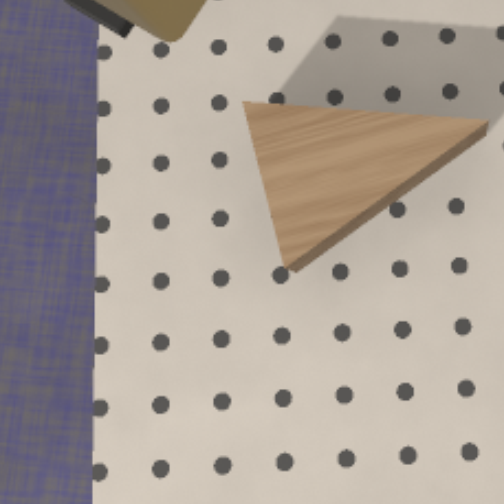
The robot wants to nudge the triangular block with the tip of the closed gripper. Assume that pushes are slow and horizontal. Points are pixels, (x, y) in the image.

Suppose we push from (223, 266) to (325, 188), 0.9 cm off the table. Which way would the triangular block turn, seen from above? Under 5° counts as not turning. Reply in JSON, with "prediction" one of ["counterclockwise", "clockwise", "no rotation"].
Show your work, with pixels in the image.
In the image, it goes mostly right.
The center of mass is at (343, 168). Projected to the push's height, it's at (345, 172).
The push's line passes through the center of mass.
Pushing right, through the center of mass, slides it with almost no turn.
Answer: {"prediction": "no rotation"}
